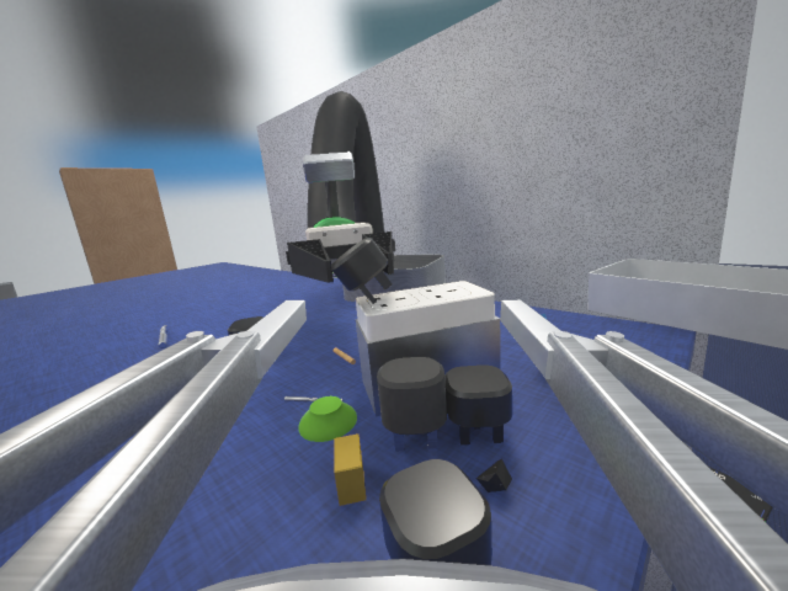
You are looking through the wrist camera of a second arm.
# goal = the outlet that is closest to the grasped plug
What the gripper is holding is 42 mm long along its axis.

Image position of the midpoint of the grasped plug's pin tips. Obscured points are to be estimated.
(381, 292)

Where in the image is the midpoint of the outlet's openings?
(391, 300)

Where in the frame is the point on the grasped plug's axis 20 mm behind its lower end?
(366, 273)

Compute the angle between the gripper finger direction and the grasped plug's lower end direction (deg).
84.5°

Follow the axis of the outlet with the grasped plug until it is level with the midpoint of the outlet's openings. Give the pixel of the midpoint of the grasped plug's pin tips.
(382, 301)

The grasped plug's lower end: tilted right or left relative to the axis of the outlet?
Right

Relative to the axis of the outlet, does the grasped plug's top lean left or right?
Left

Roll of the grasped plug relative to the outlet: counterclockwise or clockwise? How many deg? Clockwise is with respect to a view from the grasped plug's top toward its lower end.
0.0°

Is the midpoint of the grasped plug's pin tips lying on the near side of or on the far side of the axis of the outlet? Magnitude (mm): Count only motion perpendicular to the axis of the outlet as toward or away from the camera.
Can't tell exactly from this view: probably between 9 mm to the near side and 7 mm to the far side. A closer look or another angle would help.

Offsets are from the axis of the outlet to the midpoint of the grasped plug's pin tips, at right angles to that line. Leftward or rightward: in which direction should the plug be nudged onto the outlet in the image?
Rightward

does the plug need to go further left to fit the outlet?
no
